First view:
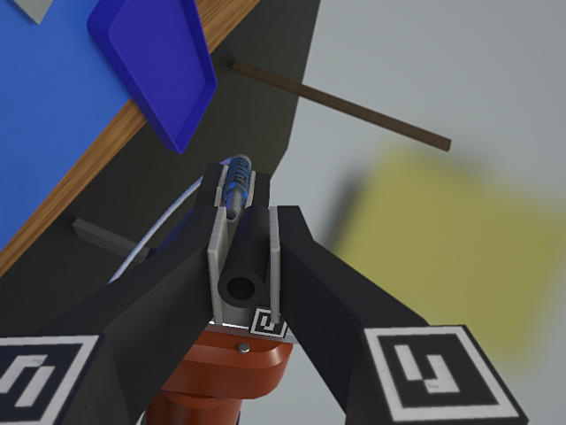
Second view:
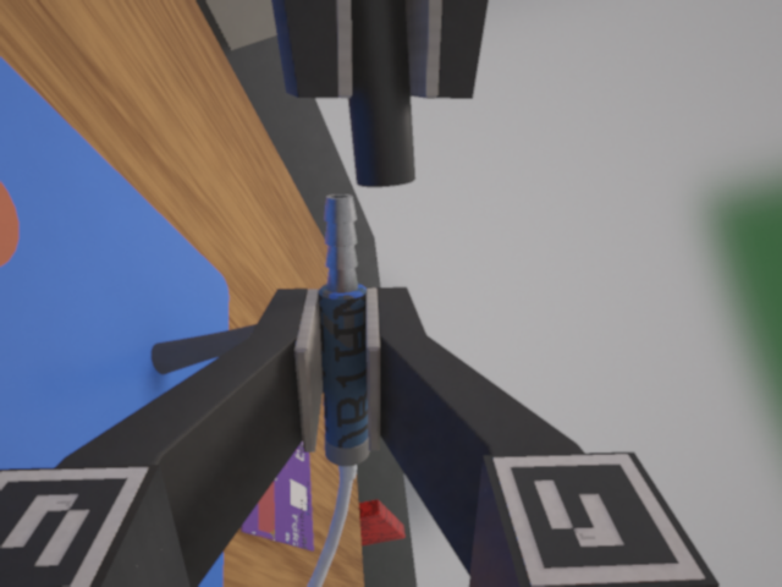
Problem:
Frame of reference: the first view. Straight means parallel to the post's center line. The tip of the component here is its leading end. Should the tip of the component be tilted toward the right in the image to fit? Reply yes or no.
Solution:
no
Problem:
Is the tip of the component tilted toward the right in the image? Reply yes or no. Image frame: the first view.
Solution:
yes
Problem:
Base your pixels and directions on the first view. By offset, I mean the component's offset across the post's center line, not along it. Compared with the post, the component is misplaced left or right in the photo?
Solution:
Right
